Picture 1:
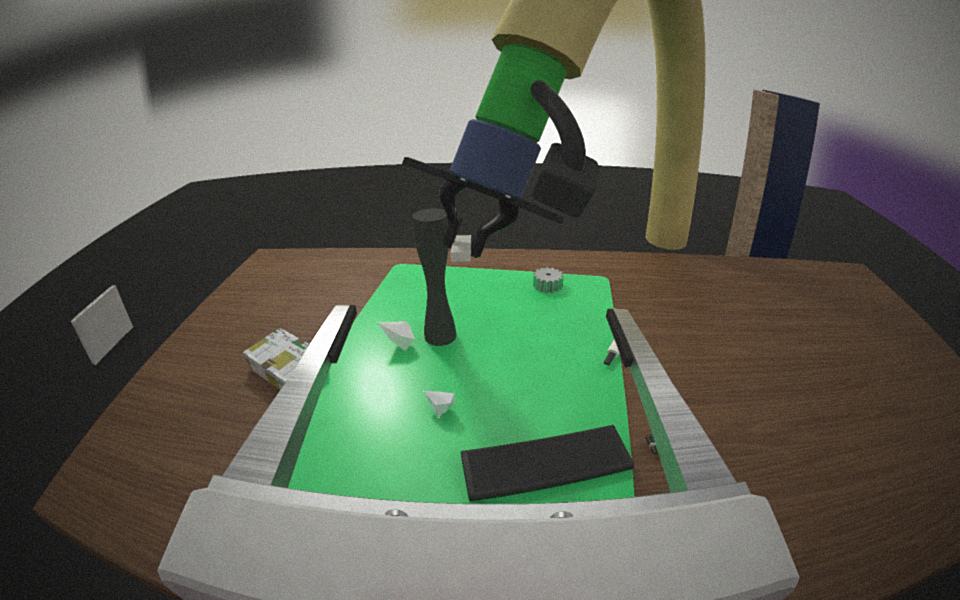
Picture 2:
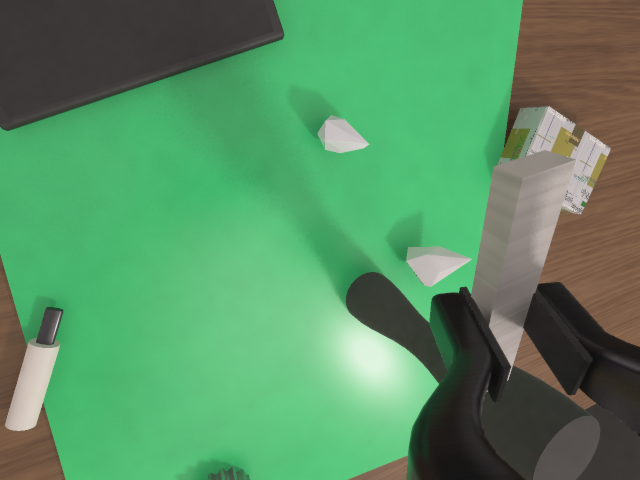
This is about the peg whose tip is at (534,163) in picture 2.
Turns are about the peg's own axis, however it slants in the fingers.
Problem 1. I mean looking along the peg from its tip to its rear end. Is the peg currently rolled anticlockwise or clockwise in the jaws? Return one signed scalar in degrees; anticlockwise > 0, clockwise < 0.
+23
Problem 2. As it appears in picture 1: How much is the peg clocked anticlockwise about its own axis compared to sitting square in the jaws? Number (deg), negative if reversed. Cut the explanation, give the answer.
+23
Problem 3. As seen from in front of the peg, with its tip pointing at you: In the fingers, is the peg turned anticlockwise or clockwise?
Anticlockwise
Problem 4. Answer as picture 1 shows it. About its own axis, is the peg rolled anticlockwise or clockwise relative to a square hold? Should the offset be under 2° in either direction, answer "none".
Anticlockwise
